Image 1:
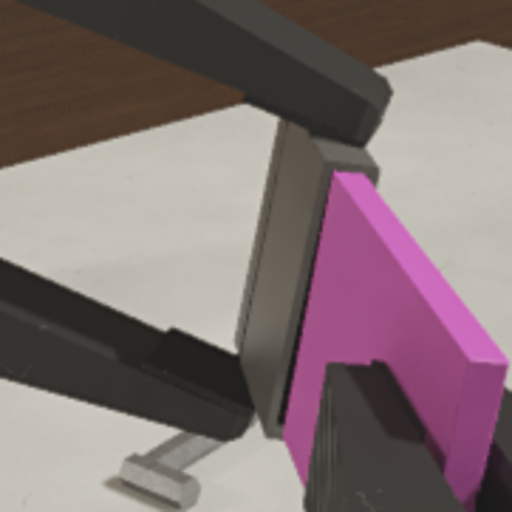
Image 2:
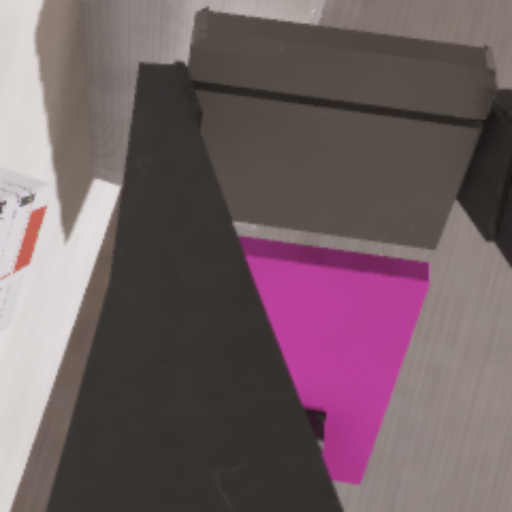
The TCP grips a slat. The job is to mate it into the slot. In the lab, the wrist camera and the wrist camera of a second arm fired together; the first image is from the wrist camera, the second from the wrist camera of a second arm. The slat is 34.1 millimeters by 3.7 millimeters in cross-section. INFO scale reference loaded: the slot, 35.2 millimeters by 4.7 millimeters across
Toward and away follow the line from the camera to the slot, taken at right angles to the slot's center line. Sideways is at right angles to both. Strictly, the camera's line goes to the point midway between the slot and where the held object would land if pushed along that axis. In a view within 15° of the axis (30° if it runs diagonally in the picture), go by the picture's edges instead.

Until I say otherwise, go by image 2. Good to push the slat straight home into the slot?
No. Move the slat 3 mm left and 1 mm away from the camera. Then guide it straight in.
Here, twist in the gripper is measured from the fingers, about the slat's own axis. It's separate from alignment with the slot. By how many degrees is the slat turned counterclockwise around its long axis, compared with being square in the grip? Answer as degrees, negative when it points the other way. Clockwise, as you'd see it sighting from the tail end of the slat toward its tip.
-1
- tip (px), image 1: (321, 309)
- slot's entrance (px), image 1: (320, 307)
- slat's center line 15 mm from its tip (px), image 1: (348, 357)
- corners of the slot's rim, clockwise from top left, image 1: (331, 170), (369, 175), (310, 435), (274, 431)
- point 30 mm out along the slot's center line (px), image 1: (369, 413)
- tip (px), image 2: (309, 254)
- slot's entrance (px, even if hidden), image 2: (301, 211)
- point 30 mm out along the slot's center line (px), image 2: (268, 338)
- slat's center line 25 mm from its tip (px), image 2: (285, 355)
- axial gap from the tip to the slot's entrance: 7 mm
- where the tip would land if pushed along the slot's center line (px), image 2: (318, 222)
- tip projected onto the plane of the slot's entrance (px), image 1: (311, 288)
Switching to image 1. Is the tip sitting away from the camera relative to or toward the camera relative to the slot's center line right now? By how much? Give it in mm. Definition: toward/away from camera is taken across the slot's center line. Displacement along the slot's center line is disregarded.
toward, 3 mm
